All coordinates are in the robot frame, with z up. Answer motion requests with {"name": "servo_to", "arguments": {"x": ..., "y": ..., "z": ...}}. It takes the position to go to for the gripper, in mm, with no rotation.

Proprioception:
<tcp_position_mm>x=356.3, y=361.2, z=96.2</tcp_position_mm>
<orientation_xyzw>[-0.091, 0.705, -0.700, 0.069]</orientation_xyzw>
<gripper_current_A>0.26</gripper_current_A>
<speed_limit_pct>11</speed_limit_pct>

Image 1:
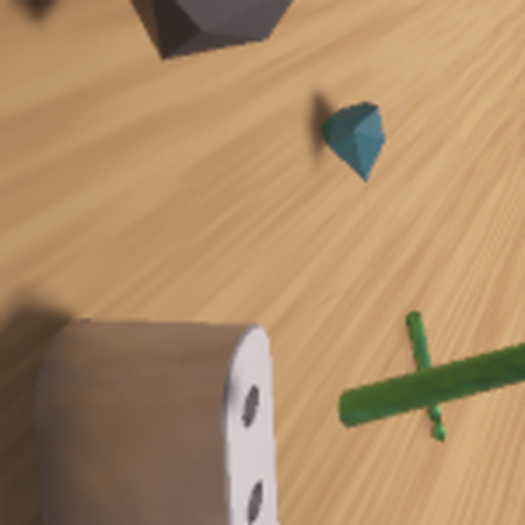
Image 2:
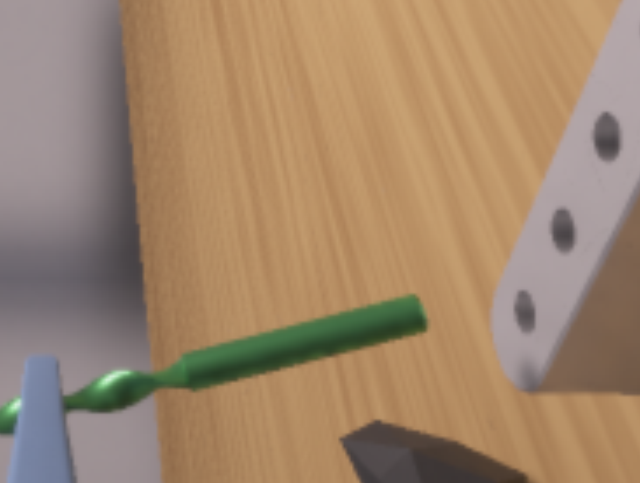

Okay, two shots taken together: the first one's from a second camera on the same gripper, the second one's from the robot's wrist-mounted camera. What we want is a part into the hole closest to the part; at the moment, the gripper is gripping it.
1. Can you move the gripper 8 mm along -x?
{"name": "servo_to", "arguments": {"x": 348.3, "y": 361.2, "z": 96.2}}
